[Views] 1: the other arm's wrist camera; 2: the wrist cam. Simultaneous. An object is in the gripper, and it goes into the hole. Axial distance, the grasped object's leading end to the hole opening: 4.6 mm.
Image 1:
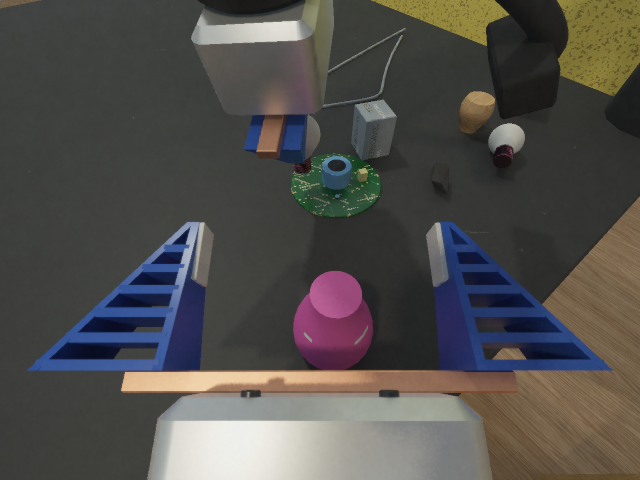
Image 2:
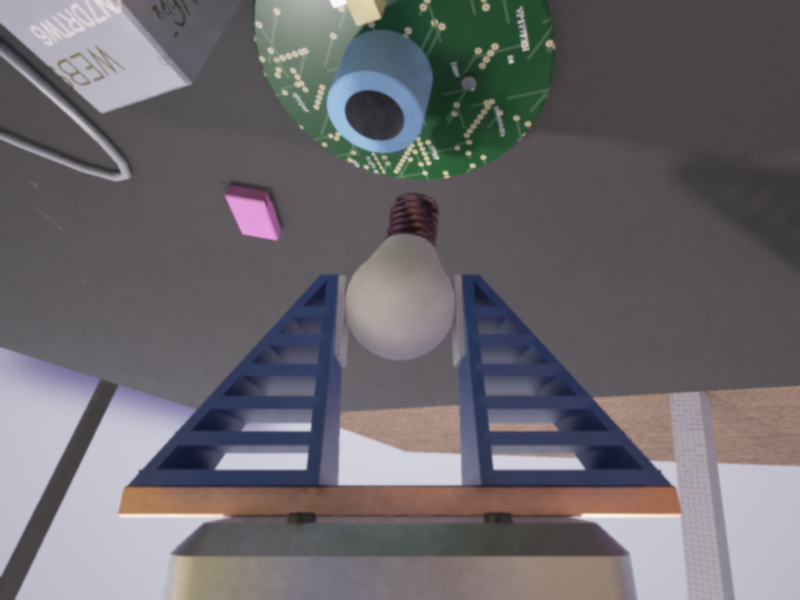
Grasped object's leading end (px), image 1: [302, 168]
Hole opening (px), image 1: [336, 165]
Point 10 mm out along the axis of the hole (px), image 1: [337, 154]
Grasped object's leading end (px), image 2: [415, 208]
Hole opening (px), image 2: [374, 116]
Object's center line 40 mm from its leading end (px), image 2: [394, 339]
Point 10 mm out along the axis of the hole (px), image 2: [365, 147]
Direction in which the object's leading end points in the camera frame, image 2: [0.15, -0.88, 0.45]
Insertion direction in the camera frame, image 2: [0.18, -0.87, 0.45]
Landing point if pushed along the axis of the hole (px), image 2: [418, 195]
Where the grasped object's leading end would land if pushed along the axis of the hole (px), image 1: [302, 173]
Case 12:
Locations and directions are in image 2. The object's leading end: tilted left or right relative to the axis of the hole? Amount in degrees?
Left, 2.1°
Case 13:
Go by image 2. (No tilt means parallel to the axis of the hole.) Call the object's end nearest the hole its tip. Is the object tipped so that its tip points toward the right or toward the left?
Its tip points toward the left.
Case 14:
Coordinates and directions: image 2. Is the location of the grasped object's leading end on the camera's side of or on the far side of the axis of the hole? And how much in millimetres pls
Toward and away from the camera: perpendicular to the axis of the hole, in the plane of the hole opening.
Far side, 23.0 mm
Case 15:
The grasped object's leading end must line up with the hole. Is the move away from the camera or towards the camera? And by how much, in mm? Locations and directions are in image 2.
Towards, 23.0 mm
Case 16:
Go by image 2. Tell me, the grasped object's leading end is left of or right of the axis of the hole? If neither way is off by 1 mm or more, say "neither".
Right
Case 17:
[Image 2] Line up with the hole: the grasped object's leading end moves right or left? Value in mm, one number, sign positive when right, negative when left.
-15.9
